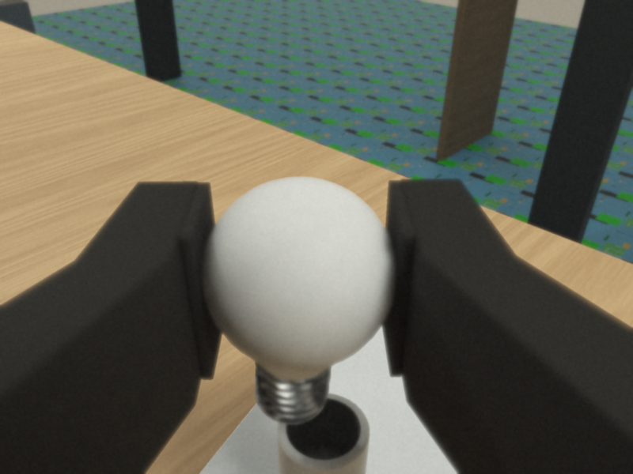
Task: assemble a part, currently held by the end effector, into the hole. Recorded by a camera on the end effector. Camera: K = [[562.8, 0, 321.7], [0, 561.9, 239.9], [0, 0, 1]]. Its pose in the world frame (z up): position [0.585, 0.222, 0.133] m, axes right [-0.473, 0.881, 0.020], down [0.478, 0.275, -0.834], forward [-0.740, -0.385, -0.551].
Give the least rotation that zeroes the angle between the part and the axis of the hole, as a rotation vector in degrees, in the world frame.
[6, -4, 0]
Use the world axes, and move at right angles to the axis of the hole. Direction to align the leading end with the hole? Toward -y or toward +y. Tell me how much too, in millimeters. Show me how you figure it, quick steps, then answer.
Move to the right ≈ 5.3 mm, along [-0.49, 0.87, 0.00]
Move further from the camera ≈ -1.3 mm, along [-0.87, -0.49, 0.00]
y: 5.3 × 0.87 + -1.3 × -0.49 = 5.2 mm
Answer: +y, 5.2 mm
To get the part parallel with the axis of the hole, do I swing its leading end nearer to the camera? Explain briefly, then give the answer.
If it were straight, the part would be seen about 41° from end-on
It's seen about 35° from end-on
Its tail end leans 41 - 35 = 6° nearer to the camera, so its leading end points further from the camera
Answer: yes
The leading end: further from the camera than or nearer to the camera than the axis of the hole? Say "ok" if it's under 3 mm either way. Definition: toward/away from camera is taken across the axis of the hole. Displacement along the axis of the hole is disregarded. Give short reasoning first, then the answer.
Leading end at [291, 394], hole at [323, 427]
Gap along the axis ≈ 6.7 mm
Pushed straight in, it lands at [291, 421]
Its miss has a component of 6.2 px further from the camera
Scale that way ≈ 4.87 px/mm
Offset = 6.2 / 4.87 = 1.3 mm
Answer: ok
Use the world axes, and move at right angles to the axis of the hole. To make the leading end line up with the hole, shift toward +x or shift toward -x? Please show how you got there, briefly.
Move to the right ≈ 5.3 mm, along [-0.49, 0.87, 0.00]
Move further from the camera ≈ -1.3 mm, along [-0.87, -0.49, 0.00]
x: 5.3 × -0.49 + -1.3 × -0.87 = -1.5 mm
Answer: -x
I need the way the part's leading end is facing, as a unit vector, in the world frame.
[-0.06, -0.10, -0.99]
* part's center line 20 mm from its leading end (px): [297, 309]
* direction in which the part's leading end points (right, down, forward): [-0.08, 0.77, 0.63]
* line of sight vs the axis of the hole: 38 degrees
